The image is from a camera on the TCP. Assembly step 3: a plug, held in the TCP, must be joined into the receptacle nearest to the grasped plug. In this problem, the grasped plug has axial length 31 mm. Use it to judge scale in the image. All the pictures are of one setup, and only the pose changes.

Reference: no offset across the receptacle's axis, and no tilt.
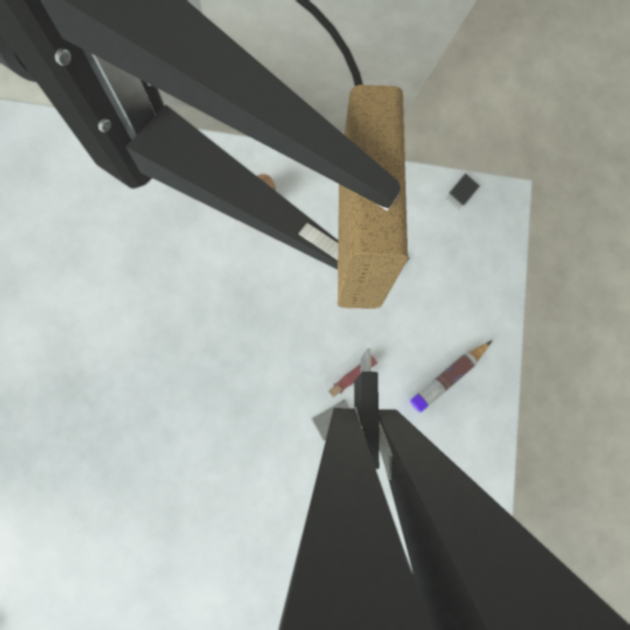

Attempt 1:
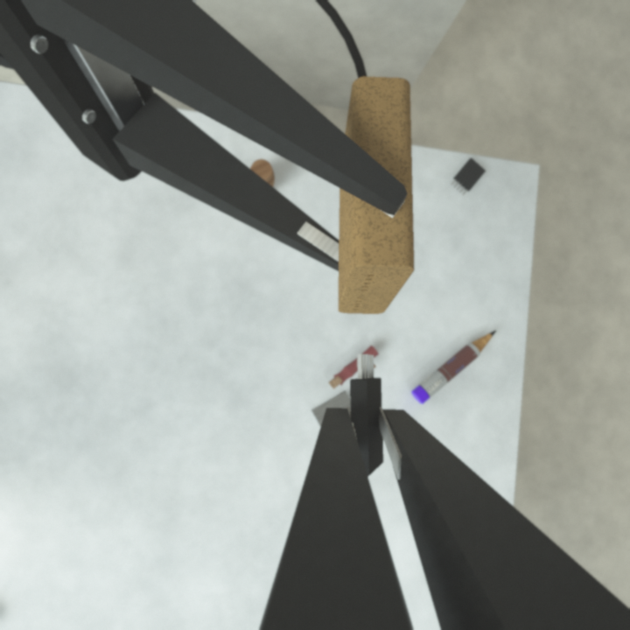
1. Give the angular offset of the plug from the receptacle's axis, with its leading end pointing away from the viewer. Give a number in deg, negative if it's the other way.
-7
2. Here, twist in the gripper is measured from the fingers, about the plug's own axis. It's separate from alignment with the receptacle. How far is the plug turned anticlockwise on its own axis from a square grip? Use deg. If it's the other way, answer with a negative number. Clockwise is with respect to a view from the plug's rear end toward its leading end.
21
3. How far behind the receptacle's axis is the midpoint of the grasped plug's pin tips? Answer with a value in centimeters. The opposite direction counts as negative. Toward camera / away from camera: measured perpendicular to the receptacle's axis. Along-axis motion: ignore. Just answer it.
0.52
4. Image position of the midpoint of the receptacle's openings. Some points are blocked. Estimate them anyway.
(367, 283)
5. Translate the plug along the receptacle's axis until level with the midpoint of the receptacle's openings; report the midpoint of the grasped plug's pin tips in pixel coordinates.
(365, 288)
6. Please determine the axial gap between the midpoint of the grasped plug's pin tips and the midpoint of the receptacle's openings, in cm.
1.90

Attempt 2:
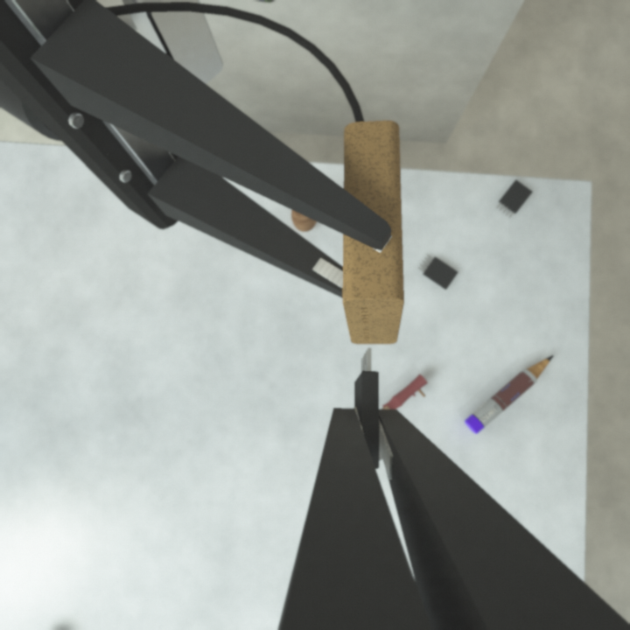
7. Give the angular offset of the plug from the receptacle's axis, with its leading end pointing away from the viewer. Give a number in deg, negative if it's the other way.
0
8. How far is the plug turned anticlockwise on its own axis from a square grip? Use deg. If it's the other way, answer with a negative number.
0
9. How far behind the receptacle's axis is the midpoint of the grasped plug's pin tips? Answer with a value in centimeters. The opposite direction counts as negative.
0.19
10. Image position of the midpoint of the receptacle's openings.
(365, 315)
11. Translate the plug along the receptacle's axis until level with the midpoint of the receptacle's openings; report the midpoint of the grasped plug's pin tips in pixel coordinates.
(365, 317)
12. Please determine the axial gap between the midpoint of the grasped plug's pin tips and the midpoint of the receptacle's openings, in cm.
1.06

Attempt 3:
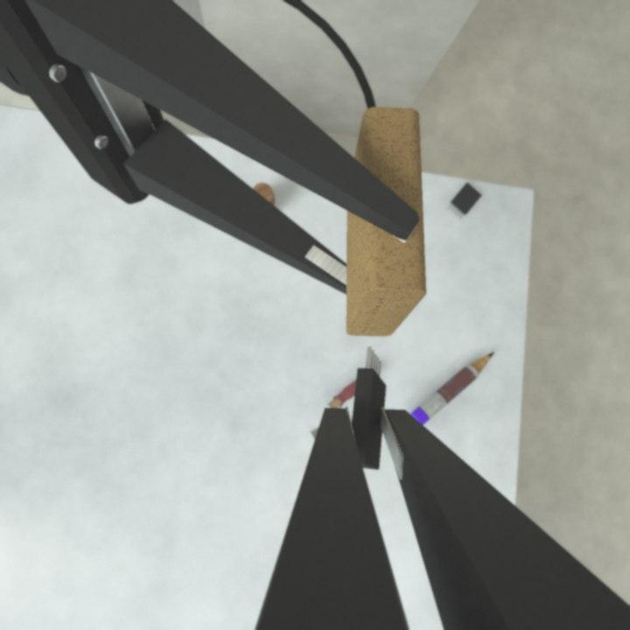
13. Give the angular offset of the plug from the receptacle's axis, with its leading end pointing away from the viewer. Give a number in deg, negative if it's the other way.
5
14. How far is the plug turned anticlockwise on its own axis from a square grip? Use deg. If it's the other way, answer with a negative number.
20
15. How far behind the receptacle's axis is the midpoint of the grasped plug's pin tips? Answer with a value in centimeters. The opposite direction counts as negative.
0.62
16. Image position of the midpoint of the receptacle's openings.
(378, 306)
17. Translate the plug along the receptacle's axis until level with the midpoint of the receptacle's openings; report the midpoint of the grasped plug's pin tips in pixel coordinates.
(374, 312)
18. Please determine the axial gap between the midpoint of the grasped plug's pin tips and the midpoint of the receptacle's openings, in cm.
1.23
